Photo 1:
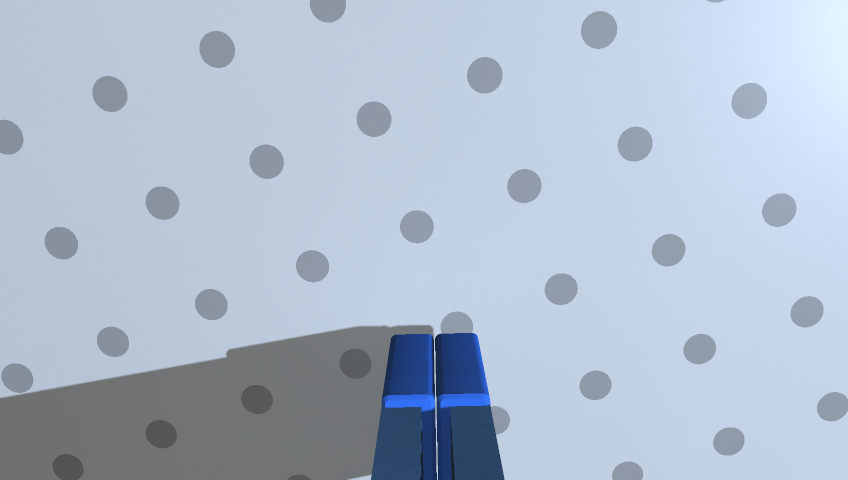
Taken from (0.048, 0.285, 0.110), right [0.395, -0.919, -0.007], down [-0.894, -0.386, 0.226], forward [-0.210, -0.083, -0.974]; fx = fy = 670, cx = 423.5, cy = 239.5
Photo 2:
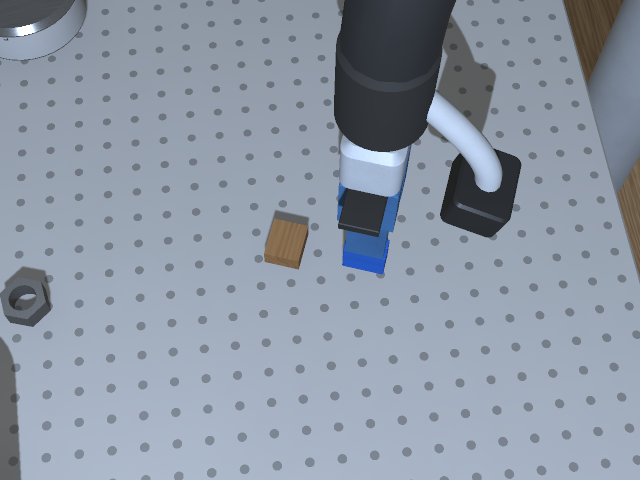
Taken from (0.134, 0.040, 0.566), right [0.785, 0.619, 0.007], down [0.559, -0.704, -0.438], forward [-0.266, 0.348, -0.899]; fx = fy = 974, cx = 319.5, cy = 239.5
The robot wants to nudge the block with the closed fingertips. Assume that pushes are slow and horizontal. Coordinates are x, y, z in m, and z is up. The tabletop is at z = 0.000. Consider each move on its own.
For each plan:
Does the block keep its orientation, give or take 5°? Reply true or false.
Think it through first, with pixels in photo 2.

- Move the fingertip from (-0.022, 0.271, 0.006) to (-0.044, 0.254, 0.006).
Center of mass: (286, 244)
Path: (345, 233) to (301, 231)
Looking along the push, its line passes 0.009 m right of the center of mass.
Pushing on the right turns it counterclockwise.
Answer: false

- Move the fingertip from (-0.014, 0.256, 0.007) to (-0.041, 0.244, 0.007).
Center of mass: (286, 244)
Path: (340, 255) to (295, 245)
The line of the push goes through the center of mass.
That leaves almost no lever to turn it.
Answer: true

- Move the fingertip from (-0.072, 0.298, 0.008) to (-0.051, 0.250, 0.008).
Center of mass: (286, 244)
Path: (309, 160) to (290, 229)
The line of the push goes through the center of mass.
That leaves almost no lever to turn it.
Answer: true
